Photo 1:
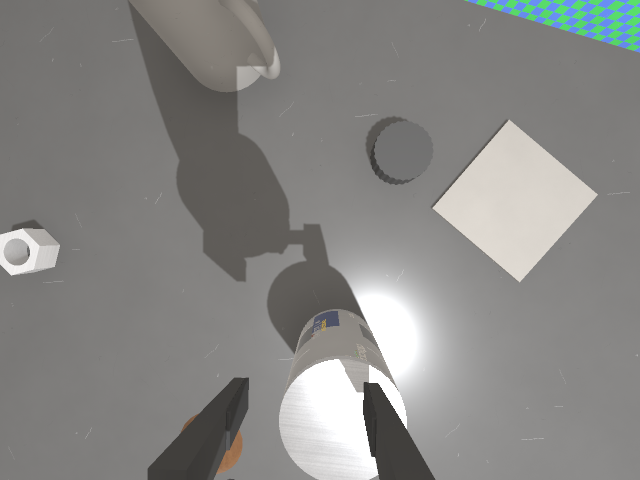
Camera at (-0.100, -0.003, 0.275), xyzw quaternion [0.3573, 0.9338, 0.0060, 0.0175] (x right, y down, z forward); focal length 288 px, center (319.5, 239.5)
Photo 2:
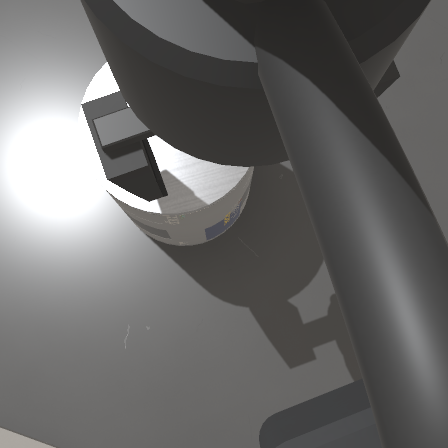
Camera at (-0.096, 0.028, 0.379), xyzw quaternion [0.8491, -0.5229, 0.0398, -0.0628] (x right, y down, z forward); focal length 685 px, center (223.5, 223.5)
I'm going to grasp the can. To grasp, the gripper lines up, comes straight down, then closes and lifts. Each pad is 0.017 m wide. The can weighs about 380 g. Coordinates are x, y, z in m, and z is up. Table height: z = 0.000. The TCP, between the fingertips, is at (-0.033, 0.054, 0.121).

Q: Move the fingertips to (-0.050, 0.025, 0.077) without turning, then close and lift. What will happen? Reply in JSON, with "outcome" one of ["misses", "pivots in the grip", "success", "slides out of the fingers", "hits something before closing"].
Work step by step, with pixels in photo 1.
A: Open fingertips: (257, 311) and (346, 313)
Their height above the table: 0.077 m
Way in: clear.
Between the pads: nothing. They close 0.008 m to the side of it.
Answer: {"outcome": "misses"}

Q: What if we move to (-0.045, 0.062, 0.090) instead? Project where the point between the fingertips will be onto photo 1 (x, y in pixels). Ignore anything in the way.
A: (332, 365)

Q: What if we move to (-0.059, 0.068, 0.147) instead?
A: (364, 412)
